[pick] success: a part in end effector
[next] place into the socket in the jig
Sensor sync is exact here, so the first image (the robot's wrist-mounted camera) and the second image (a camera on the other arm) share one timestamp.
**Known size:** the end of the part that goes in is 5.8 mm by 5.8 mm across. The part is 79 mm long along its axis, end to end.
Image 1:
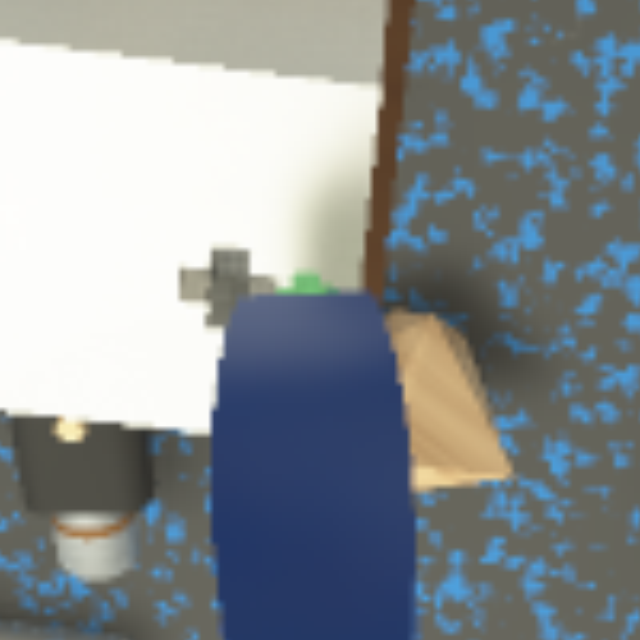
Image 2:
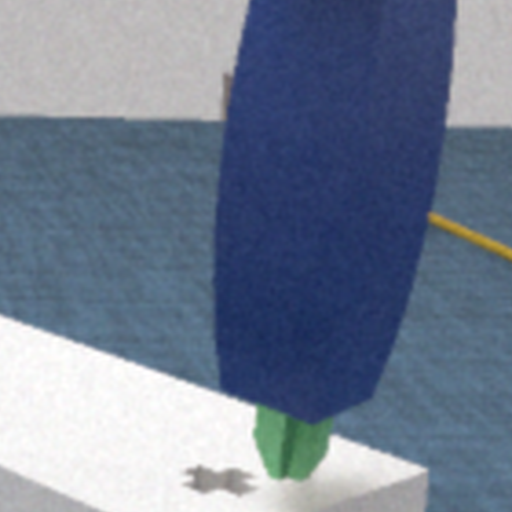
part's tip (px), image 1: [306, 293]
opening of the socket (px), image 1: [228, 289]
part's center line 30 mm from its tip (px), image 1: [318, 584]
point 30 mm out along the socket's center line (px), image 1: [189, 573]
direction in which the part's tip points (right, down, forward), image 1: [-0.08, -0.74, 0.67]
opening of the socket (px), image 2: [219, 480]
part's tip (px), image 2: [285, 473]
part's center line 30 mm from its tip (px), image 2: [340, 101]
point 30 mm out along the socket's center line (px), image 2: [245, 110]
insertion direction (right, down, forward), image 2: [-0.05, 0.98, 0.18]
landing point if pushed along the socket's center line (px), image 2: [283, 495]
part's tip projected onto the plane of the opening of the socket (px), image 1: [308, 277]
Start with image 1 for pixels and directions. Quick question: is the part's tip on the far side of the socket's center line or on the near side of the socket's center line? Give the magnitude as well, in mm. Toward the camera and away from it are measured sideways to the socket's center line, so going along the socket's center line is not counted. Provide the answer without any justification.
near side, 2 mm
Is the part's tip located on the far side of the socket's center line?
no
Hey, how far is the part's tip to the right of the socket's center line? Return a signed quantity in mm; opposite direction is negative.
+5
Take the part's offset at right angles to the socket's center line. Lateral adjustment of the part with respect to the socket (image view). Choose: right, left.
Left
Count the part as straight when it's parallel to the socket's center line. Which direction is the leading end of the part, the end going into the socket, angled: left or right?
left
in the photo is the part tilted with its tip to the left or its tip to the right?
left
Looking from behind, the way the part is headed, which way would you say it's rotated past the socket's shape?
Counterclockwise.
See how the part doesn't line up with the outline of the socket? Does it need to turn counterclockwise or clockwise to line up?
clockwise
